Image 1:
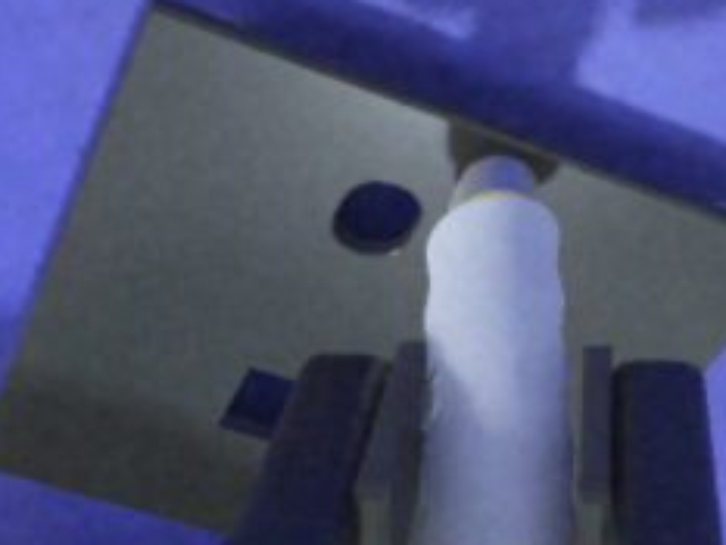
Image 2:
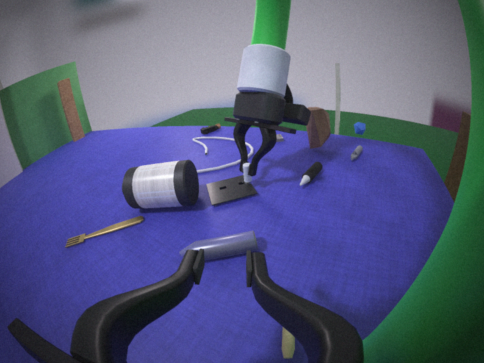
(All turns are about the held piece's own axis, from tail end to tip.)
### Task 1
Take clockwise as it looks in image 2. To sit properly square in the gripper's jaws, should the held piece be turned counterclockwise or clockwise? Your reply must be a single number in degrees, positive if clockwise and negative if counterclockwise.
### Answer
-23
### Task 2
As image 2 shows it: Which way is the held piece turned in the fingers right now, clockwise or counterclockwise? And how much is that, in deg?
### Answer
clockwise, 23°
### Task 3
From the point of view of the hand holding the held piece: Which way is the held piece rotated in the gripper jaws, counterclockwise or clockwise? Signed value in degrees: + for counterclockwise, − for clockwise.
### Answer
-23
